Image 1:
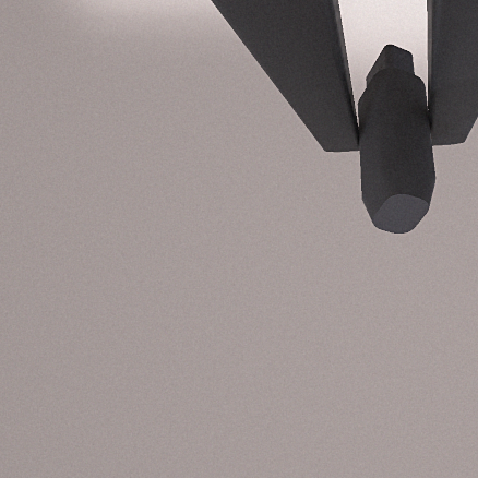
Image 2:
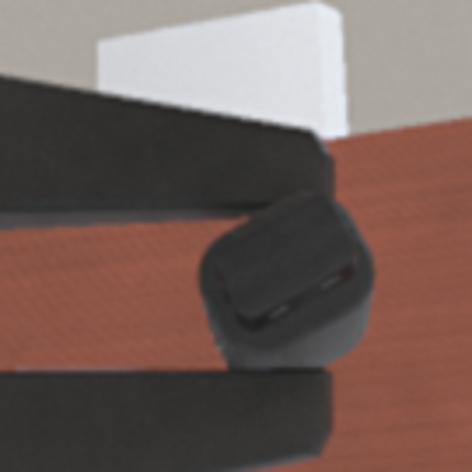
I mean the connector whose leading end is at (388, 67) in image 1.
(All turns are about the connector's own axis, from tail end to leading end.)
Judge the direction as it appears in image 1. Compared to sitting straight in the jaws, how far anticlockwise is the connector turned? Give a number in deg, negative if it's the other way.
-30
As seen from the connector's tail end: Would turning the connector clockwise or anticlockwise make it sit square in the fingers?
anticlockwise
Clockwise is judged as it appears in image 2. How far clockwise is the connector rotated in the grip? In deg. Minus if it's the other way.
-30
